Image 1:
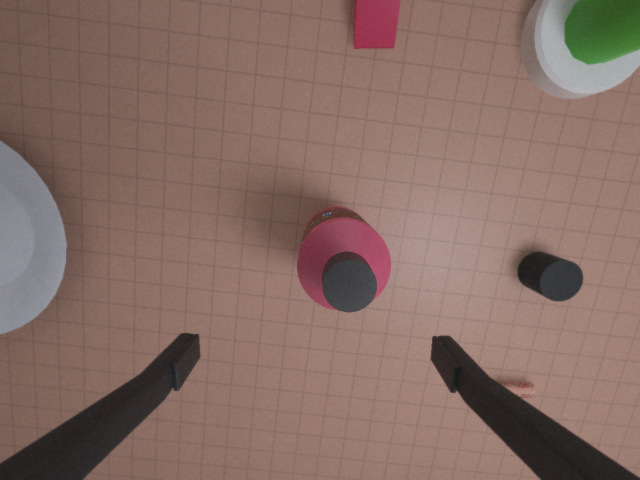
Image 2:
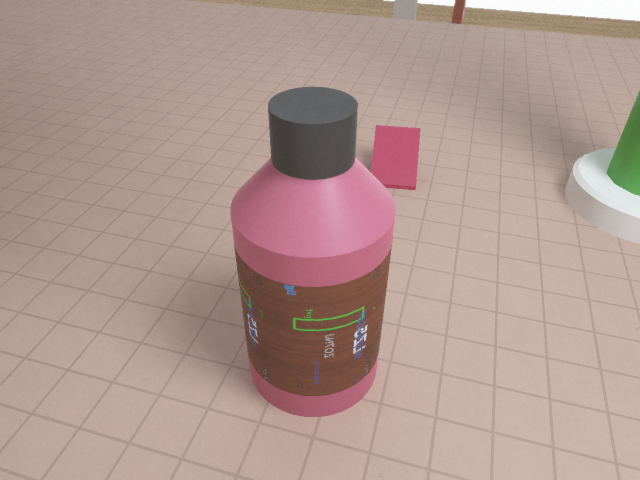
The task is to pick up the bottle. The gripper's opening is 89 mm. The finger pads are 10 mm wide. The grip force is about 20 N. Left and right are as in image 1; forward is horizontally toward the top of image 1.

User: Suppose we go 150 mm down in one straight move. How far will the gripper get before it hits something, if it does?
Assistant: About 82 mm
